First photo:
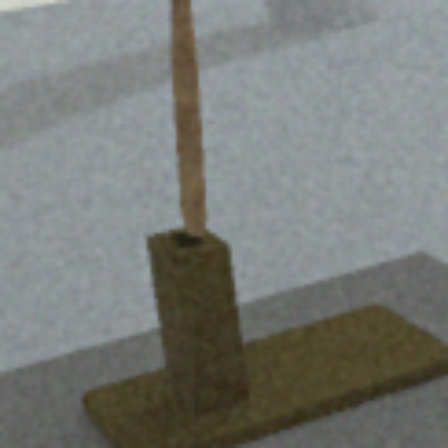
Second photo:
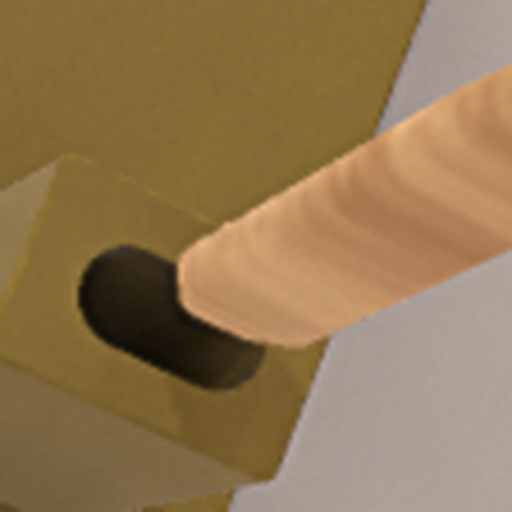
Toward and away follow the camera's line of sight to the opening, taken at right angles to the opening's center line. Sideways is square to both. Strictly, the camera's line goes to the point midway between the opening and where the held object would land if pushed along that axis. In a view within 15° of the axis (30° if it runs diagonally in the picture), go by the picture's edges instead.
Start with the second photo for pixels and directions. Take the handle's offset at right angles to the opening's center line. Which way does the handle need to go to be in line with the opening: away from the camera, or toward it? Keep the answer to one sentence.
It needs to go toward the camera.
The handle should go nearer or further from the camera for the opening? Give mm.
Nearer, 2 mm.
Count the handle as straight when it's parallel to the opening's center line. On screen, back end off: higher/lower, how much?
Higher, 3°
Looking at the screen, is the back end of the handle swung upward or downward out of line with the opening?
upward
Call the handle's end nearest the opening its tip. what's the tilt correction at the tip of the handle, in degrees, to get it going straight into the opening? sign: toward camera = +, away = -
-3°
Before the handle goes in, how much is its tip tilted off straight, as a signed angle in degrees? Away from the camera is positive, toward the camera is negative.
-3°
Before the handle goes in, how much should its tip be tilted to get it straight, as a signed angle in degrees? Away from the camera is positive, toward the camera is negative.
+3°
